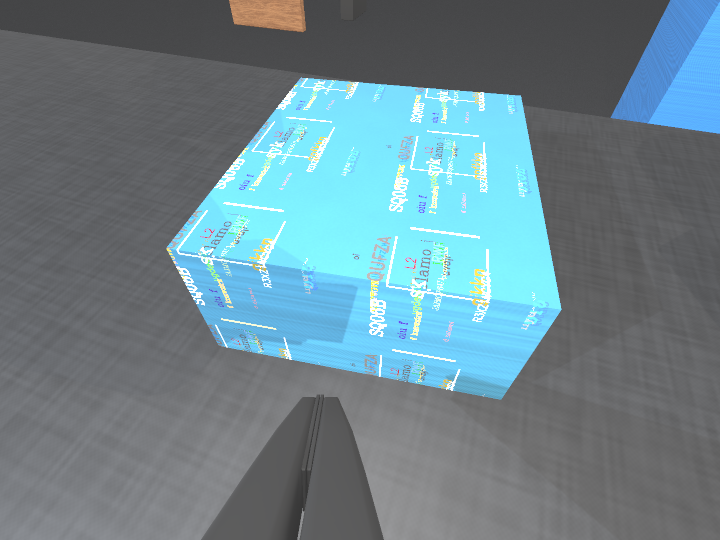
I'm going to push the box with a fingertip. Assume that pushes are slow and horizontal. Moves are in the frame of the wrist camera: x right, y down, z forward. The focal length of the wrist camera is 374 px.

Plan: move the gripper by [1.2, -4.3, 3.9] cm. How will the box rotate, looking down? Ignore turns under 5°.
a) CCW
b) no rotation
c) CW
b

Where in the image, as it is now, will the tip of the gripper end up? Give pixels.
[364, 251]

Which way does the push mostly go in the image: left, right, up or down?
up

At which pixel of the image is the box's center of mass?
[383, 209]

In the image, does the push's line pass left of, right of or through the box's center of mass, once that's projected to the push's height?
Through it

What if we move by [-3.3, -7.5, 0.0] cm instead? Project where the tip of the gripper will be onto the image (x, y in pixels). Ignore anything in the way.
[191, 122]

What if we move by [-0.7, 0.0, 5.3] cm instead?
[315, 361]

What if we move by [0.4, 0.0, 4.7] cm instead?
[344, 364]

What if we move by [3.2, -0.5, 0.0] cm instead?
[445, 392]
